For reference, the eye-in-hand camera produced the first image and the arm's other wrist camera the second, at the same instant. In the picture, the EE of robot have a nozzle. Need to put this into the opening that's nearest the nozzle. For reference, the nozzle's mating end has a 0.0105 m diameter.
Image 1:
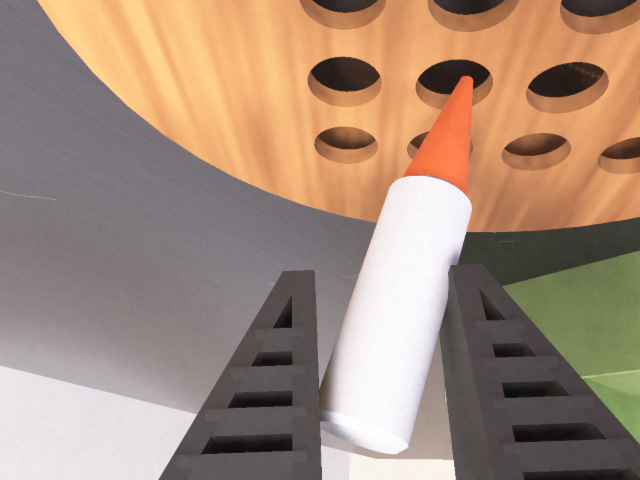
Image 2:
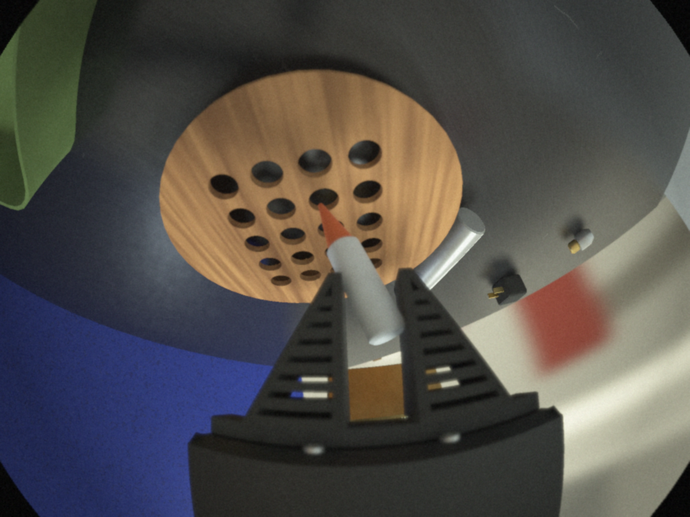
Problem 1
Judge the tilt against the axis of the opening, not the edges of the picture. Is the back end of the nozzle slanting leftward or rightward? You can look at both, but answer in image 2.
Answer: It slants rightward.
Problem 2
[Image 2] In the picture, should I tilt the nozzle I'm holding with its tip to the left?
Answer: No
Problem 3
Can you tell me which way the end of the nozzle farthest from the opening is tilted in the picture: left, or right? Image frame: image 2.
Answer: Right
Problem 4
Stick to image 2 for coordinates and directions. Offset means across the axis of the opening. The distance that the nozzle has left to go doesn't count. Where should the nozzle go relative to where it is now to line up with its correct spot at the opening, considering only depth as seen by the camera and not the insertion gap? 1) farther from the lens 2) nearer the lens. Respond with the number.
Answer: 2
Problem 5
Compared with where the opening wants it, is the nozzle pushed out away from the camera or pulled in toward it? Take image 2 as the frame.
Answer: Pushed out
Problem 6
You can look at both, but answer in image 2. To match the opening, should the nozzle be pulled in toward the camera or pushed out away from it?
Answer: Pulled in
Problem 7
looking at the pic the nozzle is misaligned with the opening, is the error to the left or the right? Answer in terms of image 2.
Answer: to the left
